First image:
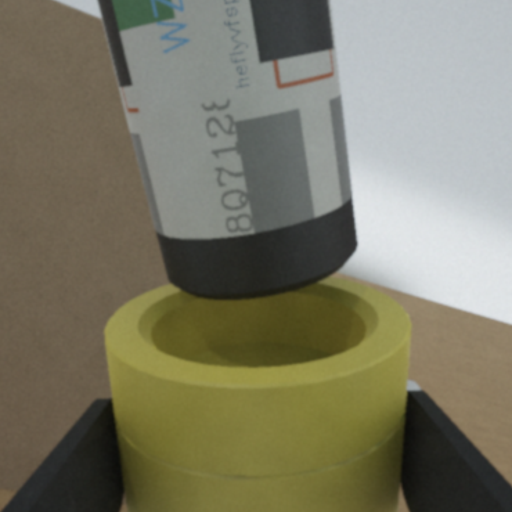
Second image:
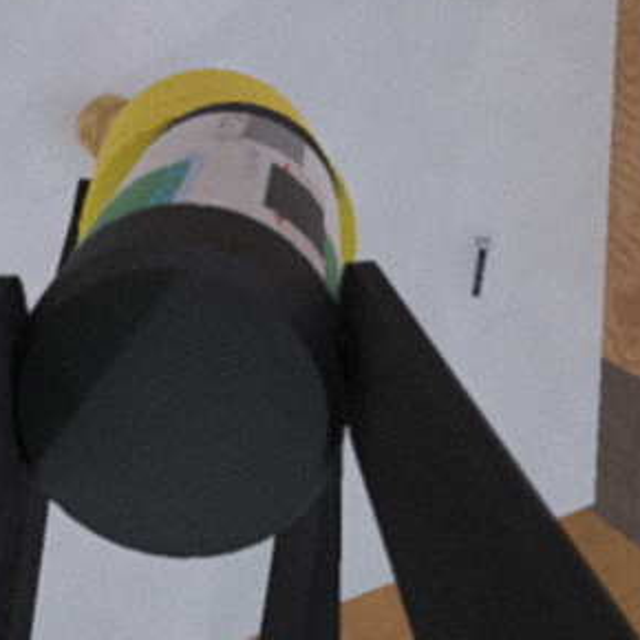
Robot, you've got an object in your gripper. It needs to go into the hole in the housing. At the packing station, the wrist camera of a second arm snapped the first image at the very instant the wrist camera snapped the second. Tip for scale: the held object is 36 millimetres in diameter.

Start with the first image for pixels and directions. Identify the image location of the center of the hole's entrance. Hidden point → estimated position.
(258, 315)
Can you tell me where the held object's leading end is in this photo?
(263, 266)
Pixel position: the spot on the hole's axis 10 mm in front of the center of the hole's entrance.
(257, 259)
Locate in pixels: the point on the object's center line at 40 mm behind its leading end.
(221, 35)
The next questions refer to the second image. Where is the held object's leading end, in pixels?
(236, 197)
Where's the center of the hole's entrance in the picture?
(218, 245)
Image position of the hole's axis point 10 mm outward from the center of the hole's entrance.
(221, 264)
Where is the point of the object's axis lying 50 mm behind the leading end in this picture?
(202, 310)
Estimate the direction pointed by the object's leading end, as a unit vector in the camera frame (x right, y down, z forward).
[0.10, -0.20, 0.97]
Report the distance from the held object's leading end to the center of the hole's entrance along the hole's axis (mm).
5.5 mm
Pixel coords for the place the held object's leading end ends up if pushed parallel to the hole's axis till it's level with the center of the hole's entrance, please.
(234, 189)
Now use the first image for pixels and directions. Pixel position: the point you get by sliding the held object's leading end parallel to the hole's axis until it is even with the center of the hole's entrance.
(264, 293)
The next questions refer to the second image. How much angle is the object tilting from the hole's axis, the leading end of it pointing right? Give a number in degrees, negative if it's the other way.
9
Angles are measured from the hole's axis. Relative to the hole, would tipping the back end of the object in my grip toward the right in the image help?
Yes
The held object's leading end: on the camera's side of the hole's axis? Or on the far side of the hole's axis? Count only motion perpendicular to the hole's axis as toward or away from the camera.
Camera's side
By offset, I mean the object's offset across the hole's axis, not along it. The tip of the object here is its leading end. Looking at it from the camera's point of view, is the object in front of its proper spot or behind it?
front
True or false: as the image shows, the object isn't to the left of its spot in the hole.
True
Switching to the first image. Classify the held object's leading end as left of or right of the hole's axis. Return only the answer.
Right
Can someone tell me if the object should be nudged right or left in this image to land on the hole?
It should be nudged left.
